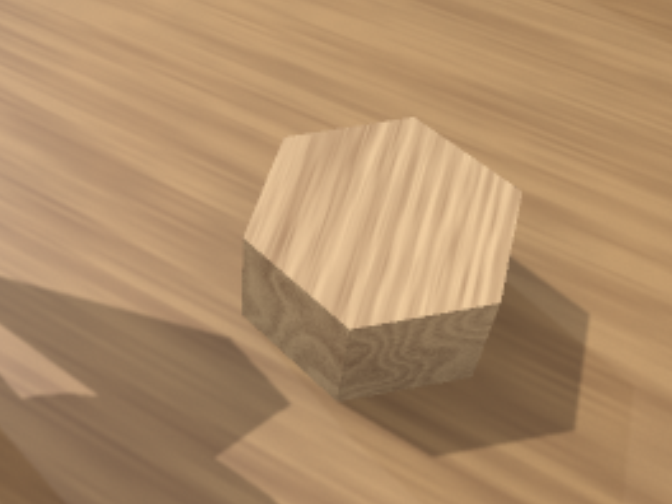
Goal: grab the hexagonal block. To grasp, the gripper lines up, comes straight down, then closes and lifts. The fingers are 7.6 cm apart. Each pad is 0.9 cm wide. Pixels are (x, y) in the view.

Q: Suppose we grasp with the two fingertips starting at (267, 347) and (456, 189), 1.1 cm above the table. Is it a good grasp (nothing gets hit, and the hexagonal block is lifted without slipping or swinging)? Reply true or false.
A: true
